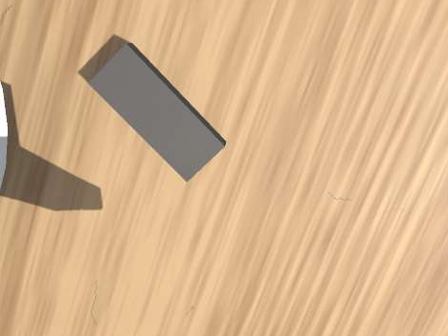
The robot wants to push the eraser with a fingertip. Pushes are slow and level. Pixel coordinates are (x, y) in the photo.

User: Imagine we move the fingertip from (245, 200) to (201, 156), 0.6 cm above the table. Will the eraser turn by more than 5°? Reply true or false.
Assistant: false
